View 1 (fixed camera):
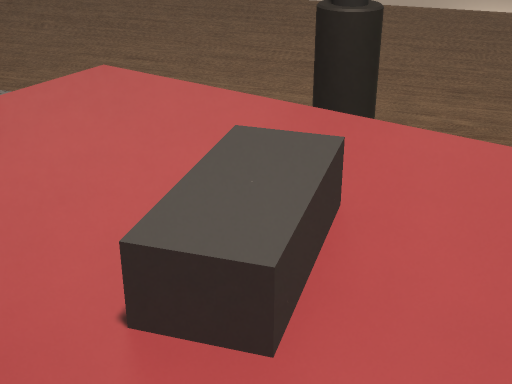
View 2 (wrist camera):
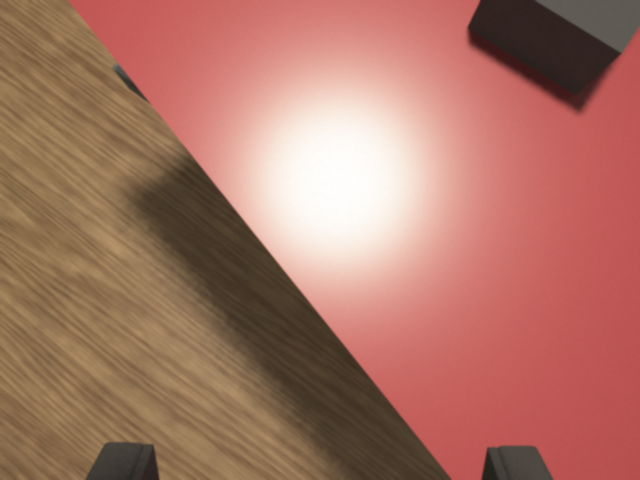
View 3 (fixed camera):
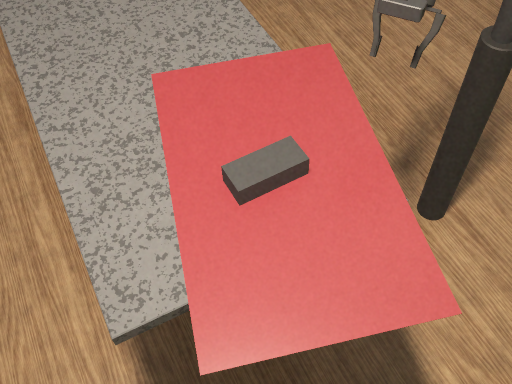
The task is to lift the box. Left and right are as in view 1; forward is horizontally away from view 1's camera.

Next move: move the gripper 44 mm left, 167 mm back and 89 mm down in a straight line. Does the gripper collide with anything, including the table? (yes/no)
no
